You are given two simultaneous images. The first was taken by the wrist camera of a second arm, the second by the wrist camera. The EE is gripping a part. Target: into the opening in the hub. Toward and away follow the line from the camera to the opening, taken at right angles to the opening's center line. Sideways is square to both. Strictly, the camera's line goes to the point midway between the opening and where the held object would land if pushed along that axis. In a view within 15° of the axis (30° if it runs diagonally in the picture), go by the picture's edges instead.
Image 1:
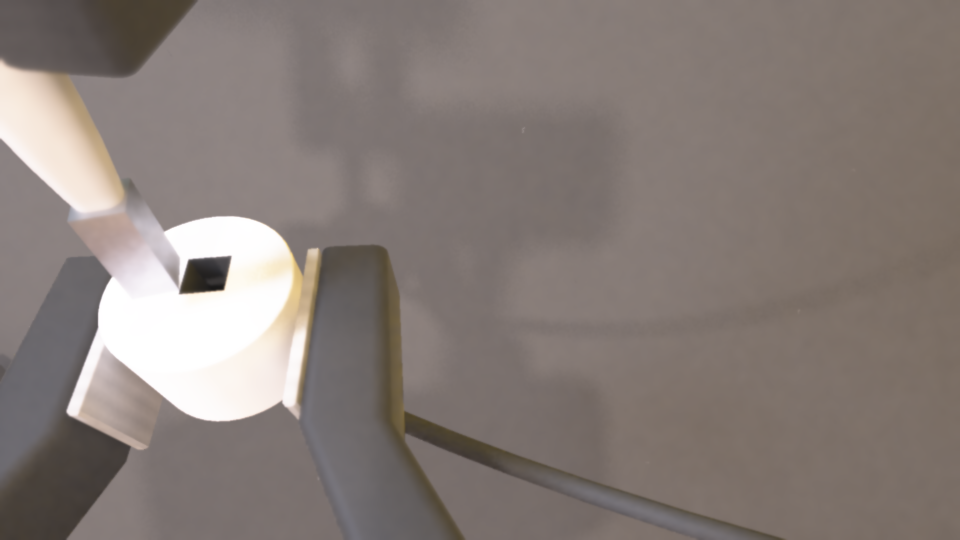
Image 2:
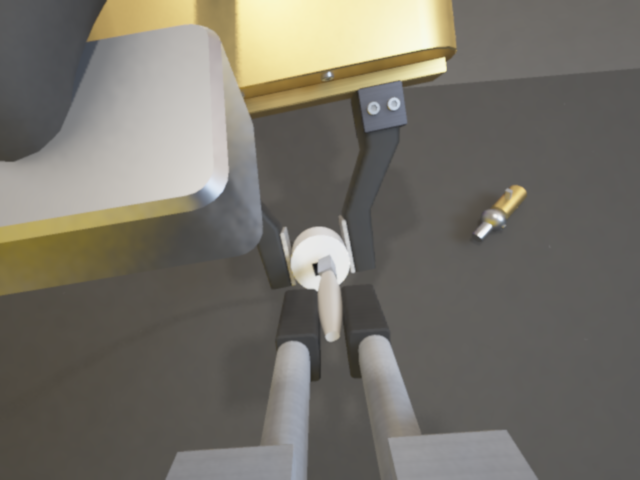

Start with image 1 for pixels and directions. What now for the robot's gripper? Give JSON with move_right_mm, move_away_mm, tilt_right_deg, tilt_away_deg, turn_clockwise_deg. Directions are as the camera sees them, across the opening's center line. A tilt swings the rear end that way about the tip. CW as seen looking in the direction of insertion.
{"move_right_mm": 4.9, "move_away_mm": 0.6, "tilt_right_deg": -3, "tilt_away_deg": 1, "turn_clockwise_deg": 11}
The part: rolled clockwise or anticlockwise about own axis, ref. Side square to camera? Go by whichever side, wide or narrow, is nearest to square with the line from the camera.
clockwise
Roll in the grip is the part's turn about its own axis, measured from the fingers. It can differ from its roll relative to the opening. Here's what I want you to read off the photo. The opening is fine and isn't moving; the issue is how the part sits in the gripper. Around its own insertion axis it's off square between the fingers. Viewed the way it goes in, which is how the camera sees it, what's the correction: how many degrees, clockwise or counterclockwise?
21 degrees clockwise
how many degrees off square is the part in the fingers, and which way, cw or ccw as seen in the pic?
21° ccw
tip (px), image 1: (157, 279)
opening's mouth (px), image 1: (205, 274)
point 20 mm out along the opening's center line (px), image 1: (125, 164)
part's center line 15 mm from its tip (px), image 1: (94, 192)
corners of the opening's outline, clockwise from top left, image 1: (187, 258), (232, 254), (224, 291), (177, 295)
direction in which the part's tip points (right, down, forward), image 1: [-0.03, 0.62, 0.79]
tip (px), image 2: (326, 262)
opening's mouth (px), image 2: (320, 268)
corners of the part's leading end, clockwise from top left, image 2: (318, 259), (329, 253), (335, 264), (323, 270)
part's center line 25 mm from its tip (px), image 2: (328, 288)
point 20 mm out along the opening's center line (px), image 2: (323, 286)
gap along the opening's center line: 0.4 cm
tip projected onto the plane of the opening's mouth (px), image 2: (326, 258)
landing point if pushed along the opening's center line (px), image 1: (173, 297)
